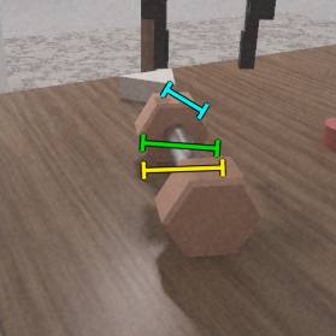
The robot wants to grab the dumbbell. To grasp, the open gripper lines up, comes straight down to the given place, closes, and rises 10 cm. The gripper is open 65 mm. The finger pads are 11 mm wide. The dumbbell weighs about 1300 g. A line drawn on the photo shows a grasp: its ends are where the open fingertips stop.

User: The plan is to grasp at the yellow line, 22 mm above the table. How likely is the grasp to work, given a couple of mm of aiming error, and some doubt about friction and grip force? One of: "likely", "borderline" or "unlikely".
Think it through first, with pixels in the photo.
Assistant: Open fingertips: (143, 170) and (222, 167)
Way in: clear.
The fingers overlap it by 20 mm from their tips.
Width at the pads: 24 mm
Once gripped, the pads press on it head-on.
Weight: about 1300 g
Center of mass: (187, 160), 0 mm horizontally from the middle of where it's gripped
The pads can hold that.
Answer: likely
